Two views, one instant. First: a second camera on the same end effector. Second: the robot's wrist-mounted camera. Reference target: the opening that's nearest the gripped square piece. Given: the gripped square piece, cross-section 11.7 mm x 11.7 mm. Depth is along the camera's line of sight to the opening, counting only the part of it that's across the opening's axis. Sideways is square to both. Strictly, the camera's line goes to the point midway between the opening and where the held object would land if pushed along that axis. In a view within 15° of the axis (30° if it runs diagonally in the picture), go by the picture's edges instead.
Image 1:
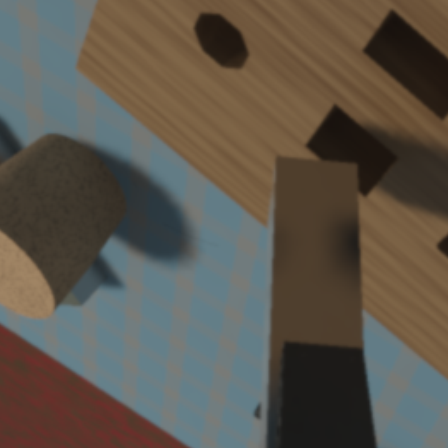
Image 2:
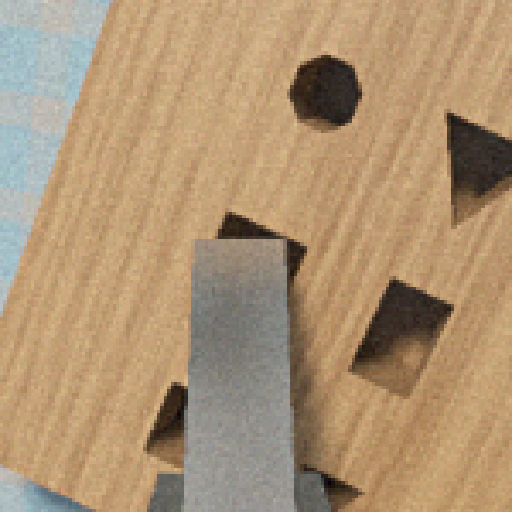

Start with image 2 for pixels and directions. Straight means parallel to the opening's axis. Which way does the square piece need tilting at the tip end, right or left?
Right
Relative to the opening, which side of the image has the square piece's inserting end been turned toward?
Left
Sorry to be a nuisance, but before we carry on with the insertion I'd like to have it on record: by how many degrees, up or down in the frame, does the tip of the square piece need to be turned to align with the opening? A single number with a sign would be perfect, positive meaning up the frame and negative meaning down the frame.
-31°
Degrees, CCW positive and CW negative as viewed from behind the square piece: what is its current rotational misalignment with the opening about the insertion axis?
20°
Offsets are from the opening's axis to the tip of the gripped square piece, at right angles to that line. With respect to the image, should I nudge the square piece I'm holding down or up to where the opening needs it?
down
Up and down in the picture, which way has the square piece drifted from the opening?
Up
